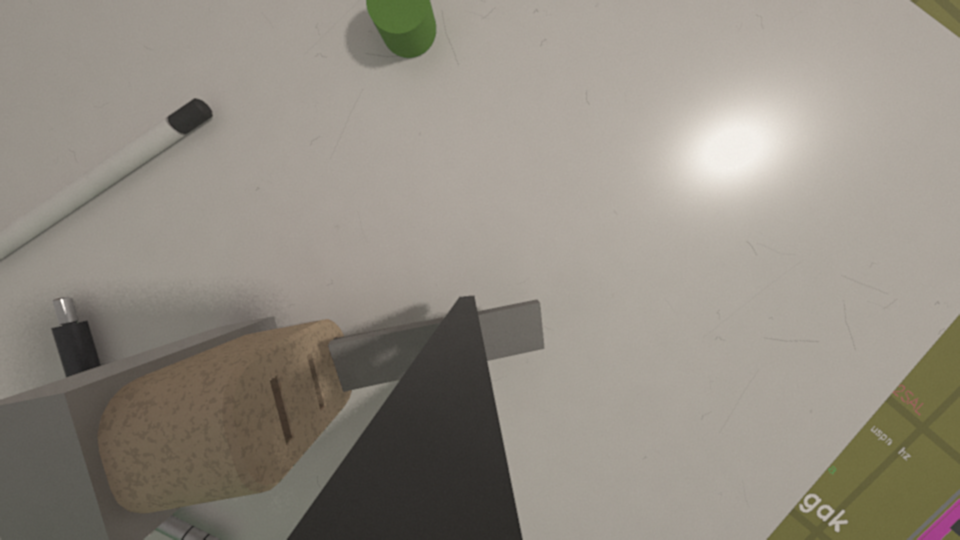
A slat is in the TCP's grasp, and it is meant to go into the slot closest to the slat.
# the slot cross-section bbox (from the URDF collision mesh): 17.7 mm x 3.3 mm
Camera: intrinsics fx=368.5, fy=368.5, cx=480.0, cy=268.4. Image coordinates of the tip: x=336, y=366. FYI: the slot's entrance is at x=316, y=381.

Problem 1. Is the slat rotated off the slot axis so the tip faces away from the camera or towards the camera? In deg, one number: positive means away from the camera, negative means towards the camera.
-8

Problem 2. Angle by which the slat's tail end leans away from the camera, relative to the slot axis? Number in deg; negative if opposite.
8

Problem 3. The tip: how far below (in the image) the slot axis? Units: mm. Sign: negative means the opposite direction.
-3.2

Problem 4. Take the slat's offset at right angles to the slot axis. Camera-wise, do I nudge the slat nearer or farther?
farther

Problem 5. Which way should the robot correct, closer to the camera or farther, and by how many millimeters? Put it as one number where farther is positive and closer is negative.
+2.0 mm

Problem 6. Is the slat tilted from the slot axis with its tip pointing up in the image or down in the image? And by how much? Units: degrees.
down, 1°

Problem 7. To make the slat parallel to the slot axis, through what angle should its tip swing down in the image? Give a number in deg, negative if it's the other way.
-1

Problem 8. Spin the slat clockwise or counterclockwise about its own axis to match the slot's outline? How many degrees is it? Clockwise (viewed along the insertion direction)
clockwise, 15°

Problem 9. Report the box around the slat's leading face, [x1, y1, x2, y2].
[327, 340, 344, 392]

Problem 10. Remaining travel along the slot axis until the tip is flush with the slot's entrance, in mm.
7.8 mm

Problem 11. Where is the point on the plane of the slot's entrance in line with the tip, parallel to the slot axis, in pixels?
x=312, y=371
